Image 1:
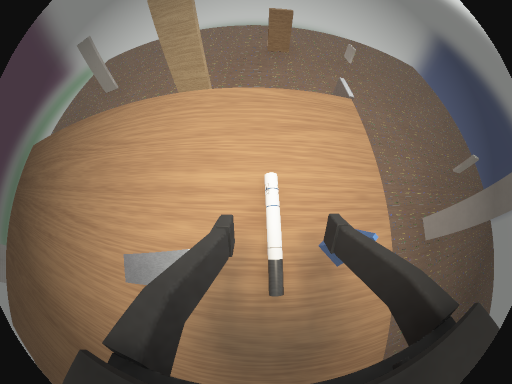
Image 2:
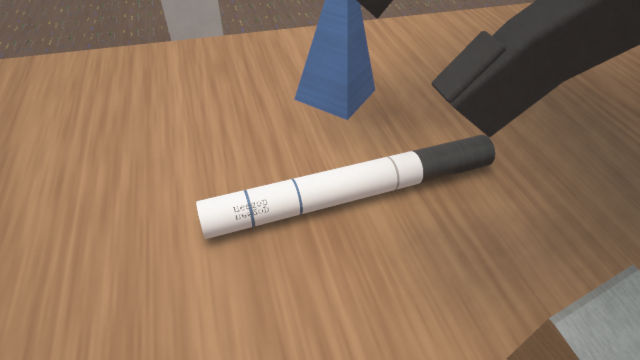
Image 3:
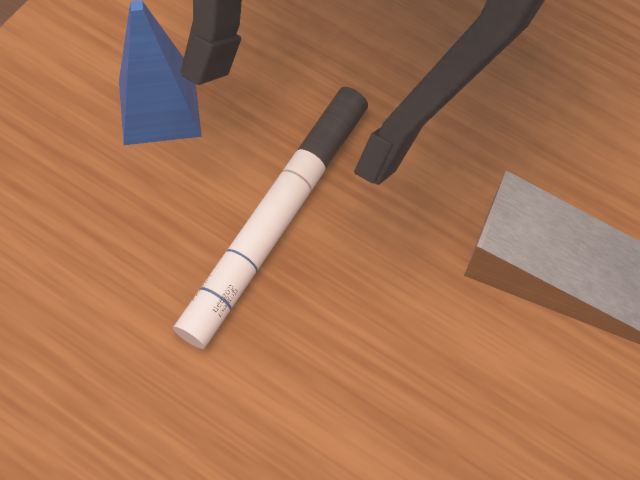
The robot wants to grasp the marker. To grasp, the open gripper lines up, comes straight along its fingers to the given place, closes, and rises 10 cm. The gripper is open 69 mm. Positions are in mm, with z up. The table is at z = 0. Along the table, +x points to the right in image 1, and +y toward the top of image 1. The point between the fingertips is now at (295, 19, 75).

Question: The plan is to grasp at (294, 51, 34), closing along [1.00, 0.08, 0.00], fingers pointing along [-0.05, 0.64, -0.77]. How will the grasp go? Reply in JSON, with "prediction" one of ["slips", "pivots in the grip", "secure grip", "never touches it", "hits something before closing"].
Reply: {"prediction": "never touches it"}
